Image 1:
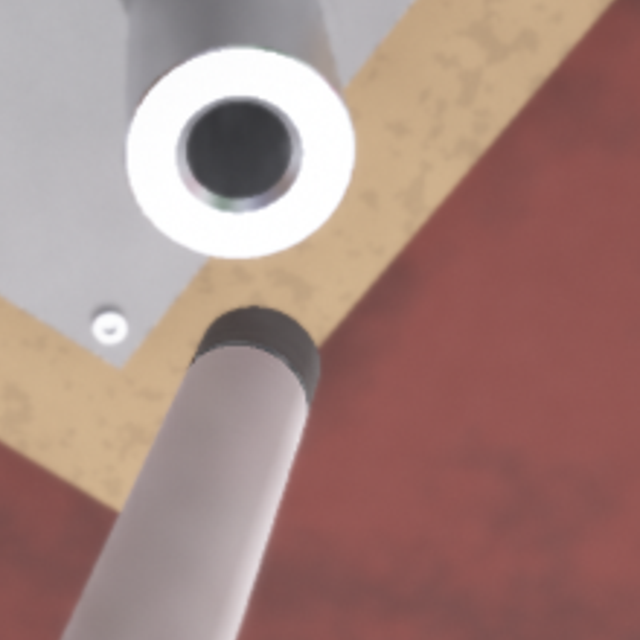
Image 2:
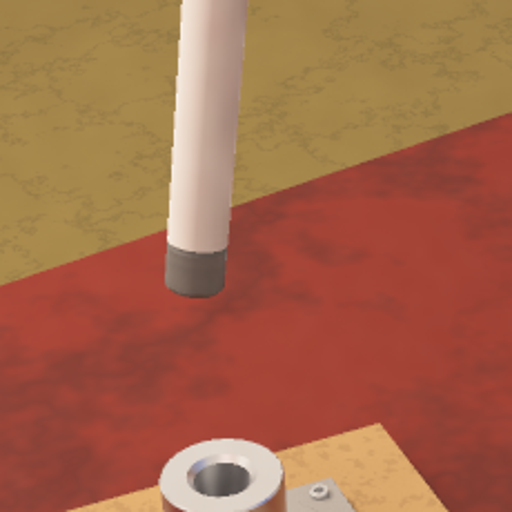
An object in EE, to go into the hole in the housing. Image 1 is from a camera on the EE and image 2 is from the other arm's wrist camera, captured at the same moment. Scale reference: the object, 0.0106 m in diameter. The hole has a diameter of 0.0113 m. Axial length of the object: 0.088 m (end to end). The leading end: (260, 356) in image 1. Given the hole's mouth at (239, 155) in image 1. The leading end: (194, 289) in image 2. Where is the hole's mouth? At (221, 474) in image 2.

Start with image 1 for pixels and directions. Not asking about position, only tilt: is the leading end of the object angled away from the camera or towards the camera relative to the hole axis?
away
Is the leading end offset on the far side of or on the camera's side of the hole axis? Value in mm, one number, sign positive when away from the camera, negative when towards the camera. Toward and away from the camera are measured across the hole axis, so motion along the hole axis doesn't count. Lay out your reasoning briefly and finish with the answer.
Image 1: leading end at (260, 356), hole at (239, 155)
Image 2: leading end at (194, 289), hole at (221, 474)
Let g be the gap along the axis, d the offset away from image 1's camera, and s the offset to the right in image 1
s ≈ -0.1 mm
In image 1 it looks 17.5 mm out along the axis: 0.39 g + 0.92 d = 17.5
In image 2 it looks 33.3 mm out along the axis: 0.8 g + 0.31 d - 0.52 s = 33.3
Solving: g = 40.9 mm, d = 1.7 mm
=> 1.7
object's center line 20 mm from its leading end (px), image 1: (216, 470)
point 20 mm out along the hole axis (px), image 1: (248, 235)
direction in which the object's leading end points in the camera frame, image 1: [0.27, -0.37, 0.89]
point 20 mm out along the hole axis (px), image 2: (212, 389)
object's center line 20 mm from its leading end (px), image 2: (202, 179)
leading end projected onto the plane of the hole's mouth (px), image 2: (213, 472)
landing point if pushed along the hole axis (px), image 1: (239, 171)
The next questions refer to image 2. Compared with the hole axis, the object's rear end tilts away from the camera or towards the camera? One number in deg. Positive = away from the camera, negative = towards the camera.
9
